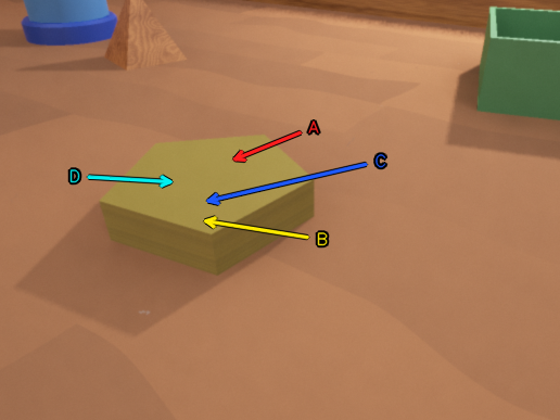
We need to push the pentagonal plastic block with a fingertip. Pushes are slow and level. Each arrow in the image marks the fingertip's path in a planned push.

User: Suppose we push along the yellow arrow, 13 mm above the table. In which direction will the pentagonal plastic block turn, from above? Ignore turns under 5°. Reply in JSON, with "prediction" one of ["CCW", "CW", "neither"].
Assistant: {"prediction": "CW"}
